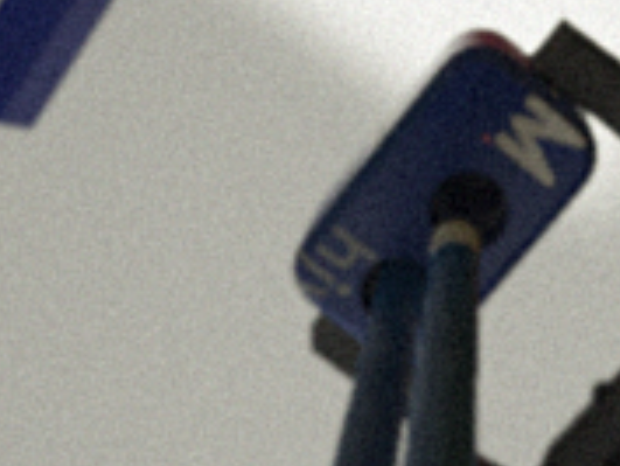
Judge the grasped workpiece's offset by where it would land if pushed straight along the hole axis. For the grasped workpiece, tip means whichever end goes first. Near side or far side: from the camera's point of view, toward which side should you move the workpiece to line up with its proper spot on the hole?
Near side

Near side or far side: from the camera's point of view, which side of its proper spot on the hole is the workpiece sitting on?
Far side

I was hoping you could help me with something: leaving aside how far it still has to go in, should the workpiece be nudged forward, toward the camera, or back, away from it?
forward

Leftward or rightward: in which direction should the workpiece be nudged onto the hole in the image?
Rightward

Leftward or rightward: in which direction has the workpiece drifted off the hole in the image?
Leftward
